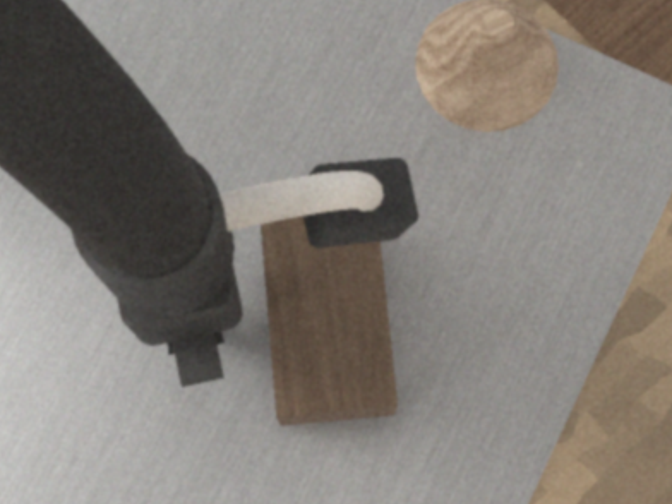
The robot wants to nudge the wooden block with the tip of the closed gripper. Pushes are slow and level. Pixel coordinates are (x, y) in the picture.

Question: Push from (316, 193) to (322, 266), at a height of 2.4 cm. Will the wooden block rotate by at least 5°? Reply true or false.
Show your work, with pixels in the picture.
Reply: In the picture, it goes mostly down.
The center of mass is at (328, 319).
The push's line passes through the center of mass.
Pushing down, through the center of mass, slides it with almost no turn.
Answer: false
